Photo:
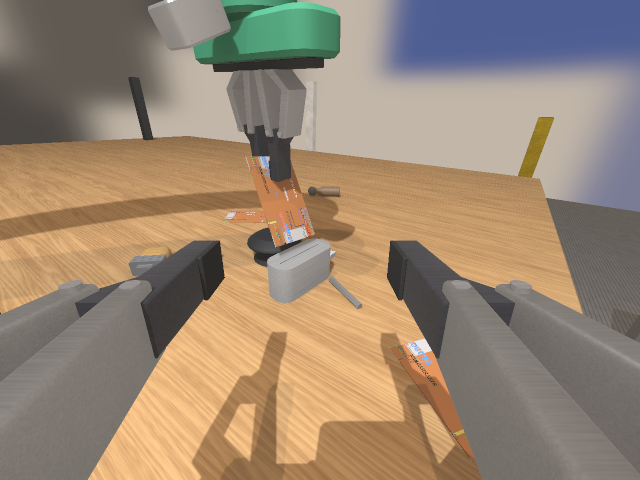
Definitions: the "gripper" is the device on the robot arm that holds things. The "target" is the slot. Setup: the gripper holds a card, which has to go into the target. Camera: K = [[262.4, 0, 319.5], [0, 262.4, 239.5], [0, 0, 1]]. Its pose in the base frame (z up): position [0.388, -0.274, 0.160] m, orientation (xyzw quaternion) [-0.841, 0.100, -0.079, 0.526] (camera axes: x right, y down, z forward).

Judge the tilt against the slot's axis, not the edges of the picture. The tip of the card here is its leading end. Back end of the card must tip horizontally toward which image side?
Right
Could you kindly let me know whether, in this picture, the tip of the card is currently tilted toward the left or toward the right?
The tip is tilted toward the right.
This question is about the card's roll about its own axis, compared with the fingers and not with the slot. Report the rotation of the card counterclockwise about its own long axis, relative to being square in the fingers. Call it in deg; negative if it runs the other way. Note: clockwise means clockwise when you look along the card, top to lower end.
-2
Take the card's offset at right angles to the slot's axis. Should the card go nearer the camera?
Yes
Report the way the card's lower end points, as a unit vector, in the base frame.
[0.23, -0.46, -0.86]
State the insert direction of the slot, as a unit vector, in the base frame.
[0.00, 0.00, -1.00]
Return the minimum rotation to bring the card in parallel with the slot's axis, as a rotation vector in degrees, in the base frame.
[28, 14, 0]
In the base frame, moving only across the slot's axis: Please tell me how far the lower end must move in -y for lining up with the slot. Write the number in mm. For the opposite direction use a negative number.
7
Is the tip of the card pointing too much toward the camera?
Yes
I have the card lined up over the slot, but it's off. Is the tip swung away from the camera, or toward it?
Toward the camera.
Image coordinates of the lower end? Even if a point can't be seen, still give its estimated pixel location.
(296, 240)
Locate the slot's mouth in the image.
(300, 253)
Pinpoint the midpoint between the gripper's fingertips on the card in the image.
(273, 176)
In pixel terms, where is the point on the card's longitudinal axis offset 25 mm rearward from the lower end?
(288, 216)
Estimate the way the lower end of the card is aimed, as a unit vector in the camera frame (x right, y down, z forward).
[0.31, 0.95, 0.02]
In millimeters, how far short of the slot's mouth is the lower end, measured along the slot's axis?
11 mm
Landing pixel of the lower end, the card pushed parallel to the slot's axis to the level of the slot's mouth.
(296, 250)
